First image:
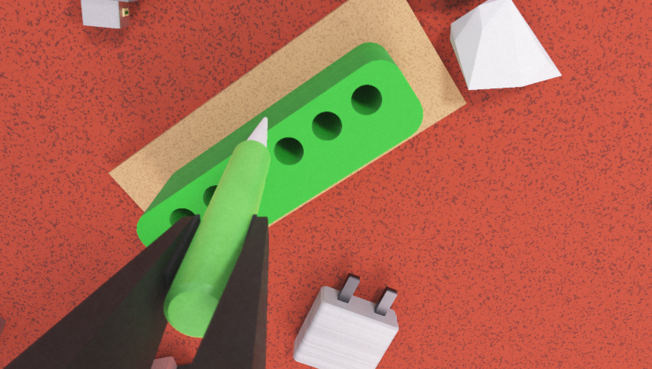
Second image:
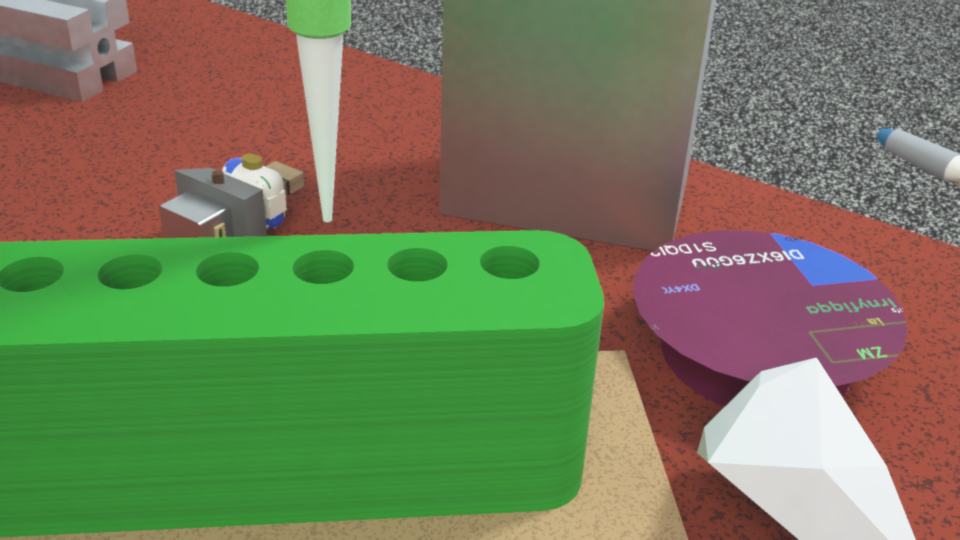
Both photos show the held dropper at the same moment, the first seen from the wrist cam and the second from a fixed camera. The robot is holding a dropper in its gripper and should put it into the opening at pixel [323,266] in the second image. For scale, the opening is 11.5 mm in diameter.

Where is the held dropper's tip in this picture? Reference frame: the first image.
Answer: (265, 119)

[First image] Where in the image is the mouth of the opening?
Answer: (288, 151)

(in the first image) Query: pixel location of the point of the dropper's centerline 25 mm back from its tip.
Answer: (257, 140)

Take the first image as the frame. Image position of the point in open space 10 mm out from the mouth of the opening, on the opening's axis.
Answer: (286, 160)

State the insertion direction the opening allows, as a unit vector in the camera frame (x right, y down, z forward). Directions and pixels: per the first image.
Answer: [0.00, -0.40, 0.92]

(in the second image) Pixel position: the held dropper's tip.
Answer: (327, 219)

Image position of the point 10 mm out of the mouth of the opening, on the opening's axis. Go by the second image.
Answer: (320, 221)

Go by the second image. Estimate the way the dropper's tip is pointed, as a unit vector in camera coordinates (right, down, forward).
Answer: [-0.05, 0.82, 0.56]

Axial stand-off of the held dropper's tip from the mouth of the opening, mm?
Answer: 1 mm

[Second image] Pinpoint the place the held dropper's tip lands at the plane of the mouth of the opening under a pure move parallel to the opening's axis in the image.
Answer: (327, 223)

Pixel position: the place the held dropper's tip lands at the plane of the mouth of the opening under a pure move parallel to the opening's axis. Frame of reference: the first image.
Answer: (265, 118)

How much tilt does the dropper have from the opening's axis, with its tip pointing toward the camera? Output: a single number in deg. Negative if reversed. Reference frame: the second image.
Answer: 0

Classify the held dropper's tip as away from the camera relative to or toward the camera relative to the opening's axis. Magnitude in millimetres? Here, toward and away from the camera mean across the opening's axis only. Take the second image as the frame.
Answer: 15 mm away

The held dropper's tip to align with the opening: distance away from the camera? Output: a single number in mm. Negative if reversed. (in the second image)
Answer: -15

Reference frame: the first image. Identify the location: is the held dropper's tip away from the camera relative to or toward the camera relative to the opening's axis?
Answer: Toward

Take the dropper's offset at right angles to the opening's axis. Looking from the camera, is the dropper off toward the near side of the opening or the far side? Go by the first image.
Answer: Near side
